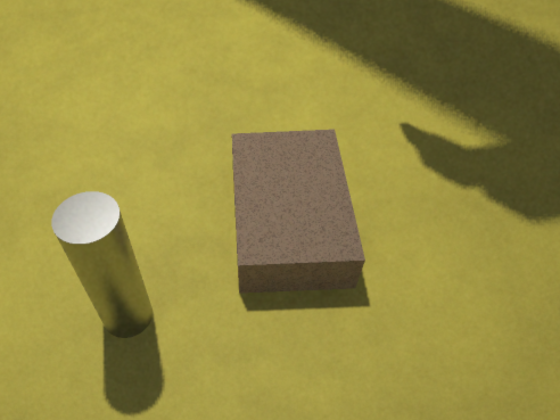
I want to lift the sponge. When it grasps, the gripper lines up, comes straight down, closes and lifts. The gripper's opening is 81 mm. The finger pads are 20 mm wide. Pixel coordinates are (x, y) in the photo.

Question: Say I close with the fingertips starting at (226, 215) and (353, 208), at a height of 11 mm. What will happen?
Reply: It's held firmly, and lifts cleanly.
